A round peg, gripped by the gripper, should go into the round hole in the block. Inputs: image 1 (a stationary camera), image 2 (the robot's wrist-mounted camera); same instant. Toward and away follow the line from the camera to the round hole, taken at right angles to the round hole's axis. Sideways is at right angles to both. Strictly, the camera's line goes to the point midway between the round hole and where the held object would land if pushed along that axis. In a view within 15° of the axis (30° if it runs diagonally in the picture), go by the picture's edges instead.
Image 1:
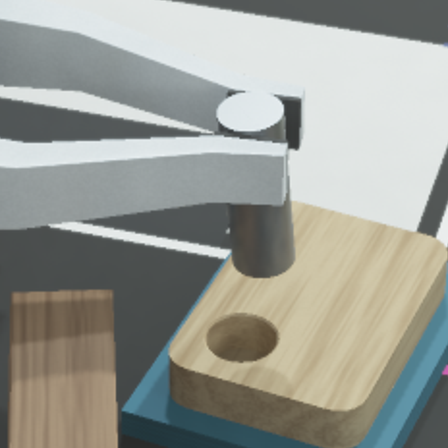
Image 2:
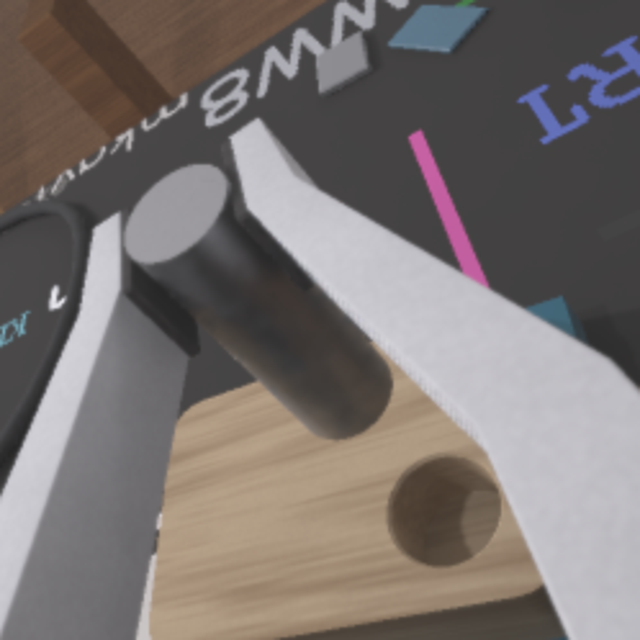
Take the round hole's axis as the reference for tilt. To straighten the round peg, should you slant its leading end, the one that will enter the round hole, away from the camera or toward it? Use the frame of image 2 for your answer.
toward
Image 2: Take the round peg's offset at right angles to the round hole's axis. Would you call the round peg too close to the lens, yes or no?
No
